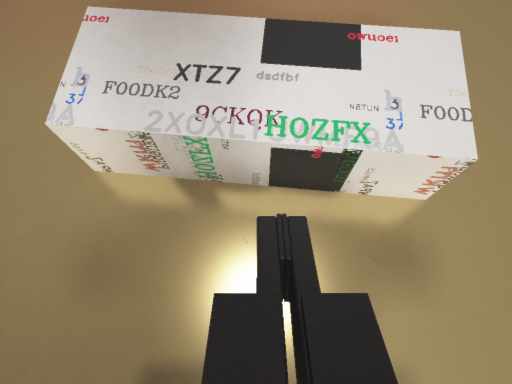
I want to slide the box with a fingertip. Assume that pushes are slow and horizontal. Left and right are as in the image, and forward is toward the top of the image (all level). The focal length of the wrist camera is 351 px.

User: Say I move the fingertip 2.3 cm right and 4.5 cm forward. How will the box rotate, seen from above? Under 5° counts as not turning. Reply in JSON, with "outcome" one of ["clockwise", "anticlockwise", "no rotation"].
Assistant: {"outcome": "anticlockwise"}
